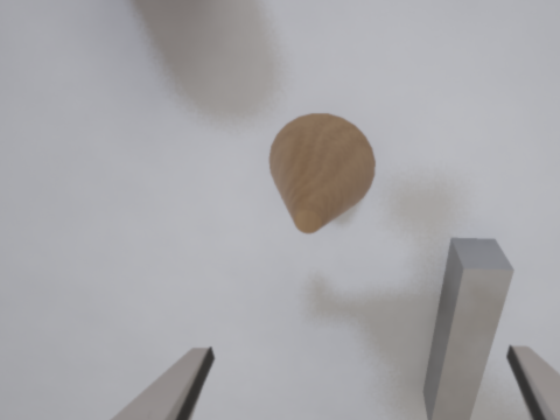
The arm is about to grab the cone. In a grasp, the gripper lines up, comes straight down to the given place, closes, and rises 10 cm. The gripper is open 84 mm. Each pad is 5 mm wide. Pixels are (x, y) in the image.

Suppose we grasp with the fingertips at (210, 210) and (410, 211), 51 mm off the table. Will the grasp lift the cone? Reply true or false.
true
